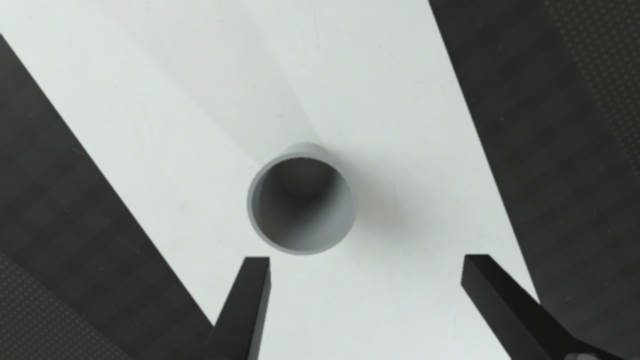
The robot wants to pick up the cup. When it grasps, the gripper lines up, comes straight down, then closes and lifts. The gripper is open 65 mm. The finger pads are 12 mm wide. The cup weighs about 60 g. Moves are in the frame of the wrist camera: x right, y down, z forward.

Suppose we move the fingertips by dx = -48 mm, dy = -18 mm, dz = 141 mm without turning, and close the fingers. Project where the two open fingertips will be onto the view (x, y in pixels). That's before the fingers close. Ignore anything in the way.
[231, 197] and [320, 197]

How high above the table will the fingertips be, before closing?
66 mm

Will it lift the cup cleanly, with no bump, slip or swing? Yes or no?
Yes
